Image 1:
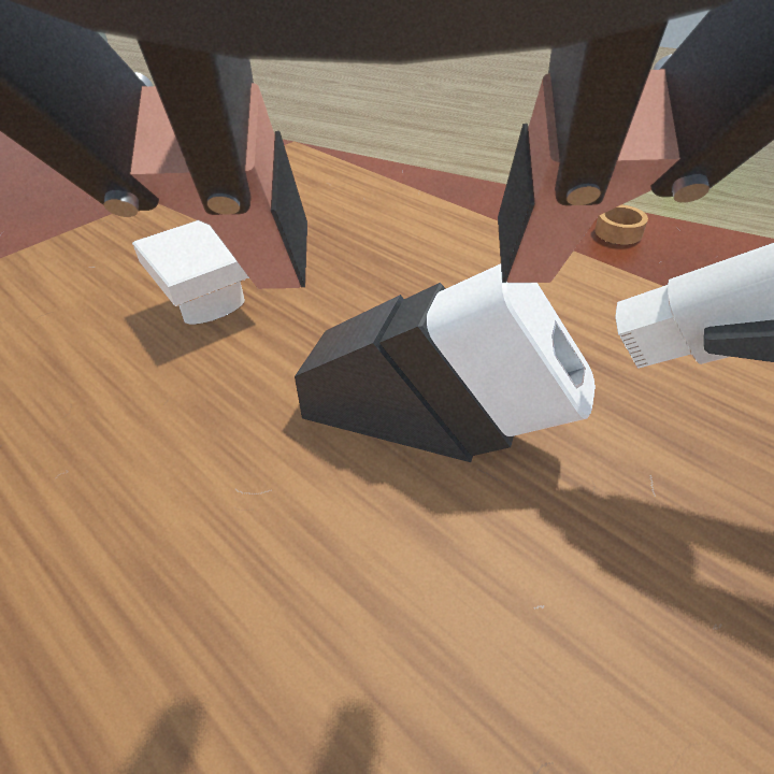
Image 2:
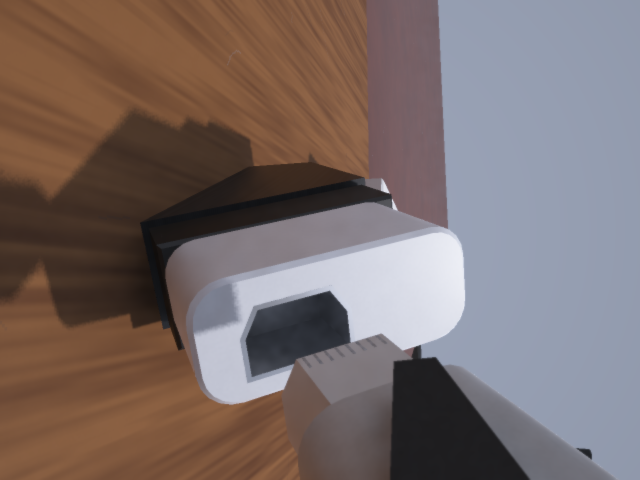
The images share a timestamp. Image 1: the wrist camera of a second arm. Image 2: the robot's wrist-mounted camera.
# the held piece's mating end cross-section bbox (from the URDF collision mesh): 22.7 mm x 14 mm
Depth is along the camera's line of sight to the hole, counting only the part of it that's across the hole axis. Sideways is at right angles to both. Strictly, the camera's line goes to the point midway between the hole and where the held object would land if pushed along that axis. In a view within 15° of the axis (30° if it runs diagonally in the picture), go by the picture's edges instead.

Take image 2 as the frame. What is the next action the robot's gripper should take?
It's lined up and straight, so slide it straight in.
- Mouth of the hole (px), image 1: [568, 358]
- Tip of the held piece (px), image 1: [629, 338]
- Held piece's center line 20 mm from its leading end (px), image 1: [690, 320]
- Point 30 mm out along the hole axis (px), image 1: [650, 332]
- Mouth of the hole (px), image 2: [298, 331]
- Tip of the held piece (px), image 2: [343, 381]
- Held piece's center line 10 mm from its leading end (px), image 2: [370, 411]
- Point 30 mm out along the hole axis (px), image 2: [362, 402]
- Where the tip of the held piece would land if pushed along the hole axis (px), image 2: [298, 331]
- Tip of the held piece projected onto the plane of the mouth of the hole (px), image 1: [568, 358]
